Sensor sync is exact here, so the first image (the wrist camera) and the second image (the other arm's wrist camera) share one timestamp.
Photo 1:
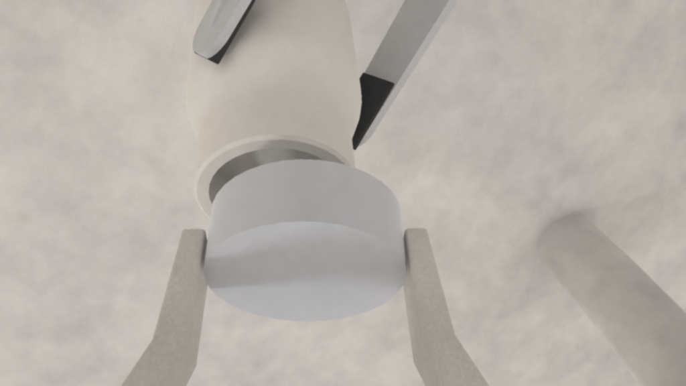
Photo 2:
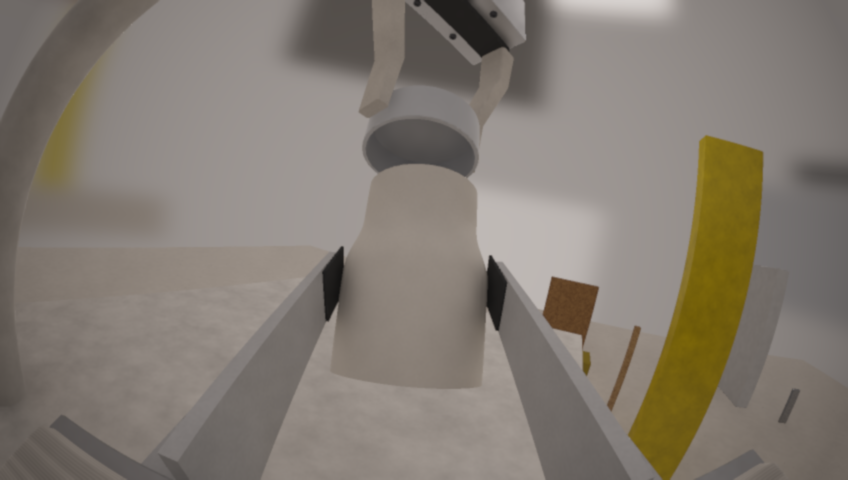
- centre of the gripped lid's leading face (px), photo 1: [307, 219]
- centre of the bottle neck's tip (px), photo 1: [276, 194]
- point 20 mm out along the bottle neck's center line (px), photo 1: [278, 256]
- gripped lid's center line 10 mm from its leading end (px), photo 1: [306, 252]
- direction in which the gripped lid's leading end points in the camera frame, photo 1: [-0.02, -0.80, 0.60]
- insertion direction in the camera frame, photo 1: [-0.08, -0.77, 0.63]
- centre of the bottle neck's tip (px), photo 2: [423, 192]
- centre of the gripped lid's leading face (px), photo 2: [419, 157]
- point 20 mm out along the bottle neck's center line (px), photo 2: [427, 152]
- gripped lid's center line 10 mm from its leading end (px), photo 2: [422, 139]
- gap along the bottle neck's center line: 0.0114 m
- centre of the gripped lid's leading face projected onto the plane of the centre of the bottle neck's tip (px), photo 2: [416, 181]
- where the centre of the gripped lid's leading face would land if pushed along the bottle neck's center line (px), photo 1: [305, 184]

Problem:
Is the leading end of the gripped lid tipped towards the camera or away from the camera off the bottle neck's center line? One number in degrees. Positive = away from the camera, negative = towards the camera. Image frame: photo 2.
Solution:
-4

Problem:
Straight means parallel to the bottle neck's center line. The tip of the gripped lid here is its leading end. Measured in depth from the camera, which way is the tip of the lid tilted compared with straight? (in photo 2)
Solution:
Toward the camera

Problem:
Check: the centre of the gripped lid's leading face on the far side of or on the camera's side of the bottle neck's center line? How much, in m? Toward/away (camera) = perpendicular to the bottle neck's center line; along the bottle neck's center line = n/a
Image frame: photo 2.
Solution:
0.0078 m to the camera's side

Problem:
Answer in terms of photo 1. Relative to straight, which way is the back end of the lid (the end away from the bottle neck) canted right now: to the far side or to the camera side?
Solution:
Far side

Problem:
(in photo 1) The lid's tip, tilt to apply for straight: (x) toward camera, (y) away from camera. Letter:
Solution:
y
